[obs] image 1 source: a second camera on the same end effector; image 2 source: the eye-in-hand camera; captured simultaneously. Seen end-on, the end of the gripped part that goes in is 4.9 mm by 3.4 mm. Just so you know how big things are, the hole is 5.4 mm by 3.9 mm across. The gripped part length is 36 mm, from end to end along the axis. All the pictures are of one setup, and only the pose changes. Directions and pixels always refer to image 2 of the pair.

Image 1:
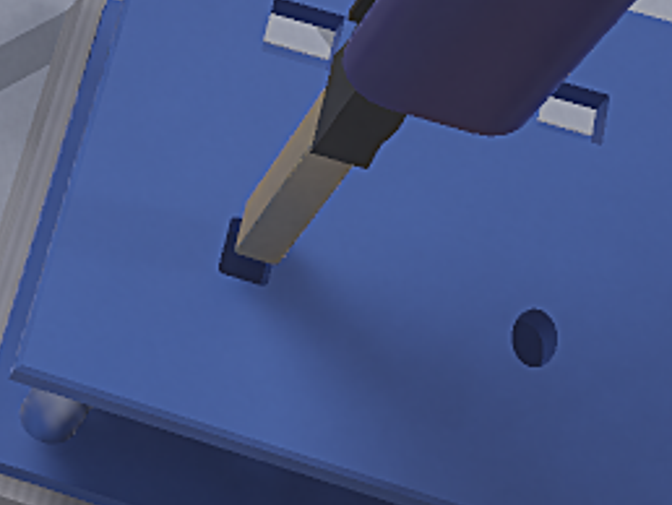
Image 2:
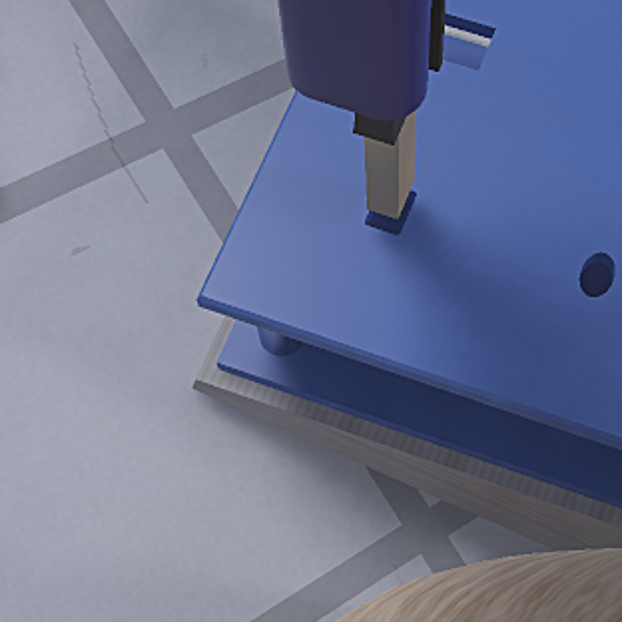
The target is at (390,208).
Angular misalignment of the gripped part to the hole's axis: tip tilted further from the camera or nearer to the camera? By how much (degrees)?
0°

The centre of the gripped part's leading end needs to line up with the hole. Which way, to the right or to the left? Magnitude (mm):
0 mm

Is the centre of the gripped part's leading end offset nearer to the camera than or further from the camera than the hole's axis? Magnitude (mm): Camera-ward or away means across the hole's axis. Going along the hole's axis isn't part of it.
0 mm
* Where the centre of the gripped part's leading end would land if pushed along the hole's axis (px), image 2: (390,208)

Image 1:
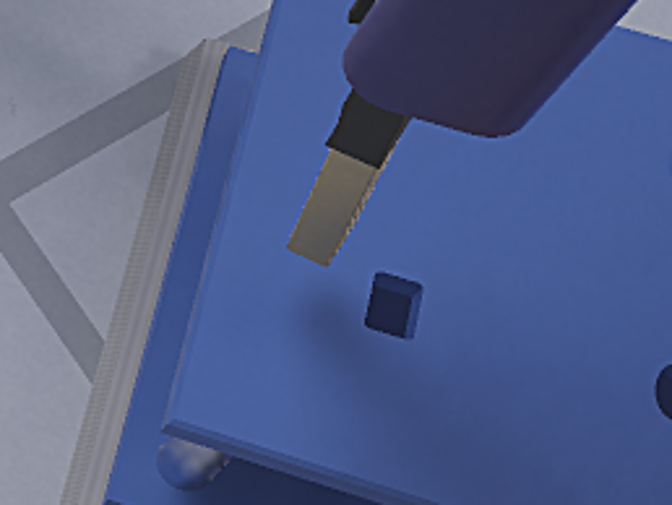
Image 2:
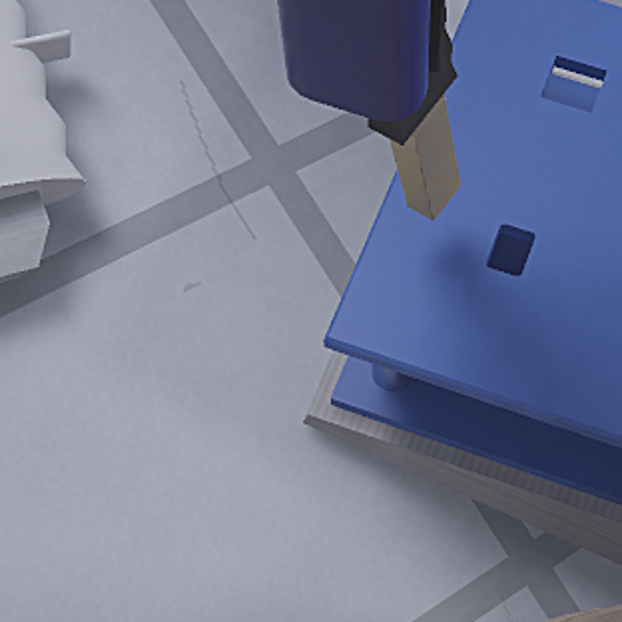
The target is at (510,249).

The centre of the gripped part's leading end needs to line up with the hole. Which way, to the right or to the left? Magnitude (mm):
8 mm right

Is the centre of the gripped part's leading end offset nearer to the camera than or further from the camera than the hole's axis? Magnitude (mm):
1 mm further
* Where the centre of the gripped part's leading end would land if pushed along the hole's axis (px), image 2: (432,228)

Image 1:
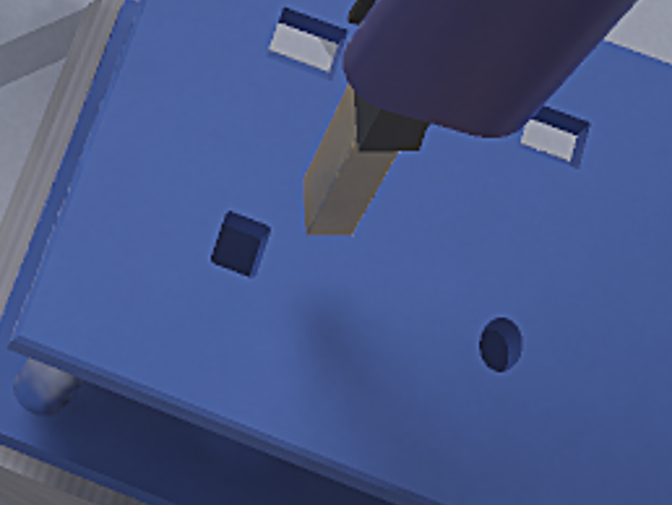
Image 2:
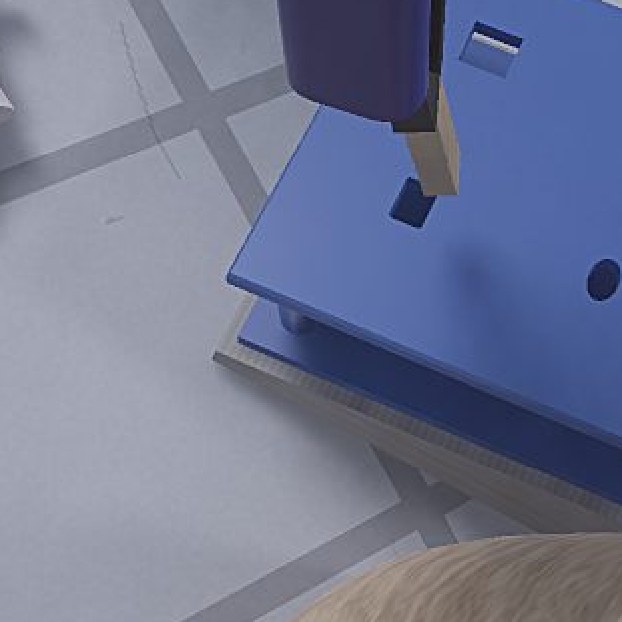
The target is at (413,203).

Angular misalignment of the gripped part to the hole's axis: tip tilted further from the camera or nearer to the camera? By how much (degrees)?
4° further

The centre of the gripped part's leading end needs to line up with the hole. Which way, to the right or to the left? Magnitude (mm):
3 mm left

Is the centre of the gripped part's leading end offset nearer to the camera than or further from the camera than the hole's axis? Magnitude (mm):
2 mm nearer
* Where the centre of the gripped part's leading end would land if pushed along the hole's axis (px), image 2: (435,223)

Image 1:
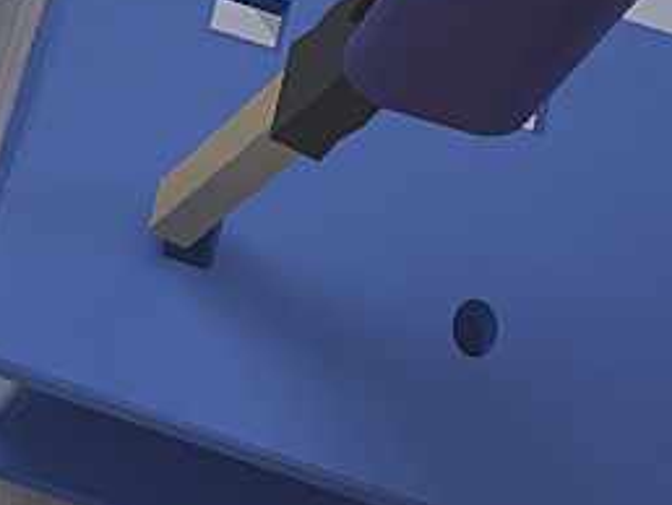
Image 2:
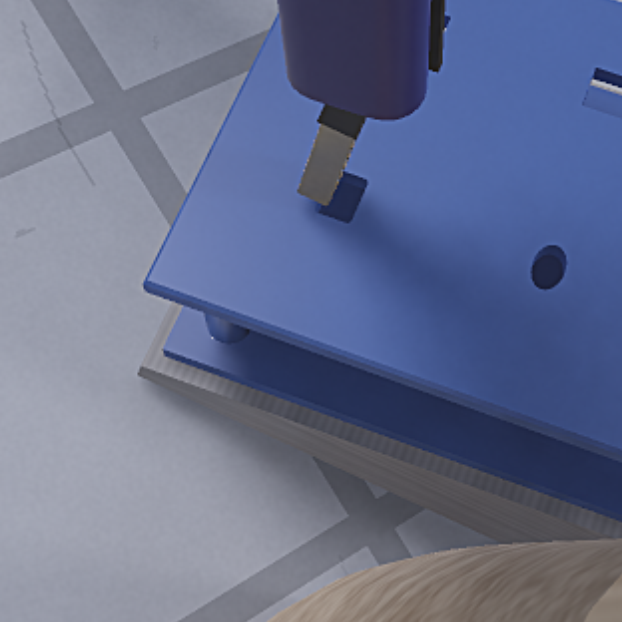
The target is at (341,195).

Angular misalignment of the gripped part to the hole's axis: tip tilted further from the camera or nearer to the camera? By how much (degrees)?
2° further

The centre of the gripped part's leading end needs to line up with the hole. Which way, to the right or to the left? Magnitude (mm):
2 mm right

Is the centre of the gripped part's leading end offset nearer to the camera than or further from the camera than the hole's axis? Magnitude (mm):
1 mm further
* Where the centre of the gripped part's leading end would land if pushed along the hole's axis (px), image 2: (320,189)

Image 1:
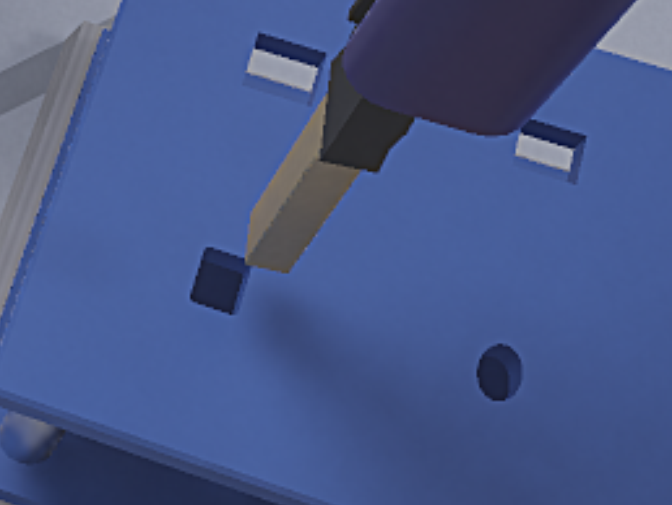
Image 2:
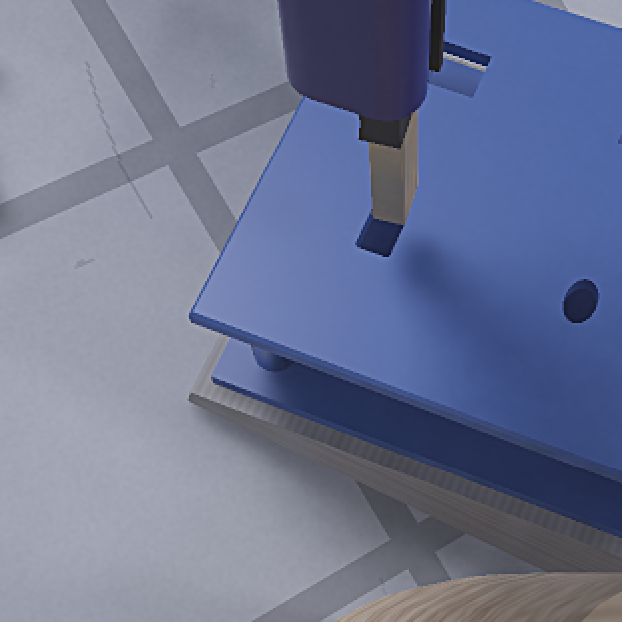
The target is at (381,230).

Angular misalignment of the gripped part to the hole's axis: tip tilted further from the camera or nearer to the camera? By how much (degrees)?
1° nearer

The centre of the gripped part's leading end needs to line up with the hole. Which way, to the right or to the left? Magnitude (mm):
2 mm left

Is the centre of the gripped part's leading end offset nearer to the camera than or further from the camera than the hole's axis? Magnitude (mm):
0 mm
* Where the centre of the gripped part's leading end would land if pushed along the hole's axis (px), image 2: (395,233)

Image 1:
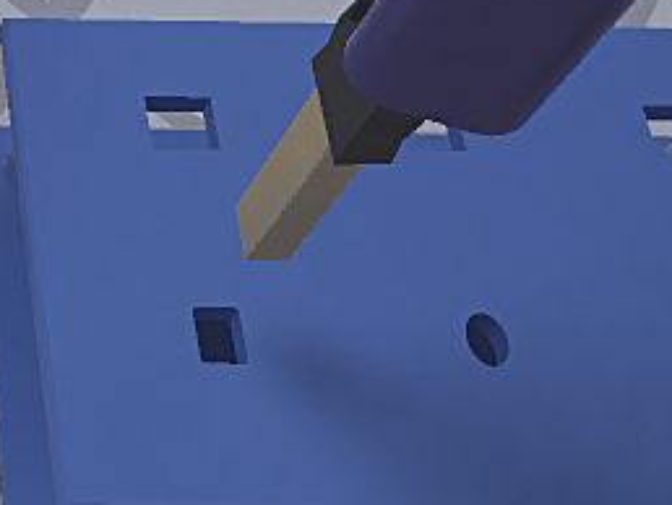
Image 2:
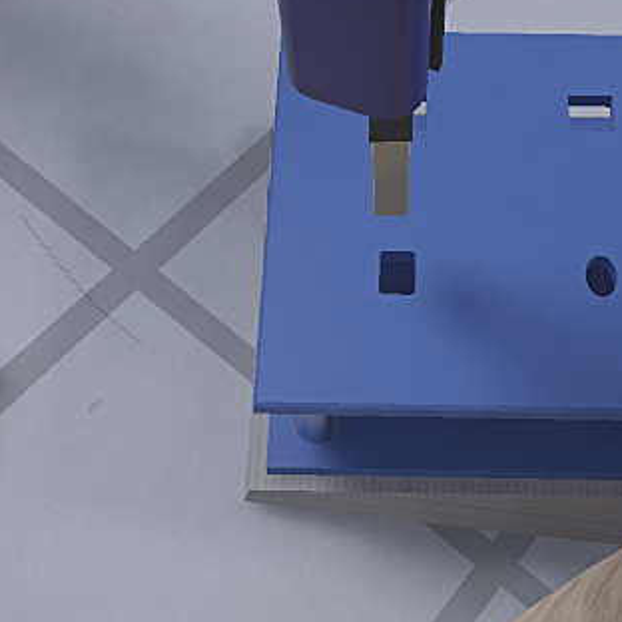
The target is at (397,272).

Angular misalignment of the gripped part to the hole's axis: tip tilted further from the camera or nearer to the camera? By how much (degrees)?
4° further

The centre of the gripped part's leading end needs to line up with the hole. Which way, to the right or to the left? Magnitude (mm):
1 mm right

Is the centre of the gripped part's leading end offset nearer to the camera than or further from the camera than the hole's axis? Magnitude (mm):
2 mm further
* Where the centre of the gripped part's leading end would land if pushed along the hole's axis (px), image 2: (390,260)
